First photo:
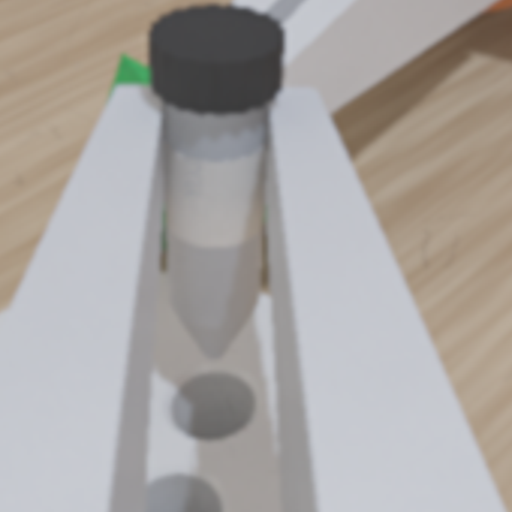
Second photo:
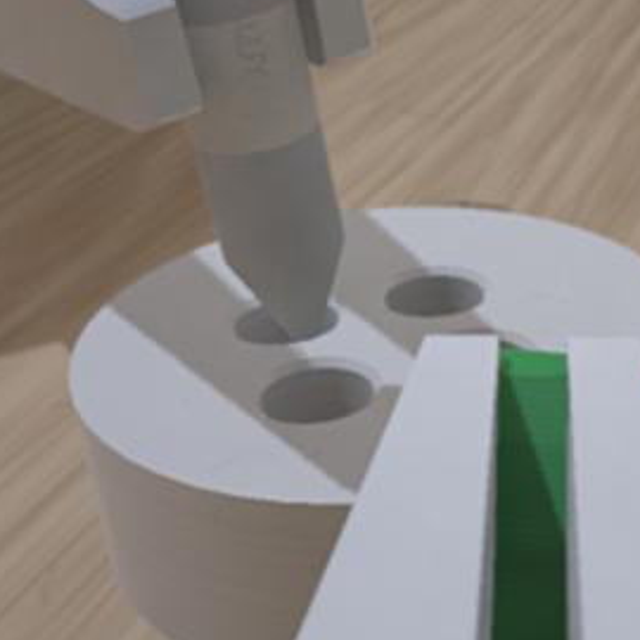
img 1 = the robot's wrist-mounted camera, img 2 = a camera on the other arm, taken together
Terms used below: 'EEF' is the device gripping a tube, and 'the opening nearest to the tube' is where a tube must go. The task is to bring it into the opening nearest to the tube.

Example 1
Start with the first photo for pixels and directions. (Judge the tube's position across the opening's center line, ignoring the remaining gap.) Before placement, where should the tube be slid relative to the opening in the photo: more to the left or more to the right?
It should be slid more to the left.
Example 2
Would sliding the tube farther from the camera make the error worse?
Yes
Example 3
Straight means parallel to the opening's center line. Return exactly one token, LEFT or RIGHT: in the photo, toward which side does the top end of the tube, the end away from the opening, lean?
RIGHT
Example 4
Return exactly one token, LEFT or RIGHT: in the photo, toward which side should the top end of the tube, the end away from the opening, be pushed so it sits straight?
LEFT
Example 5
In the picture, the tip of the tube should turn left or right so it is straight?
right
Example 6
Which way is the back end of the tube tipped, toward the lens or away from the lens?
Away from the lens
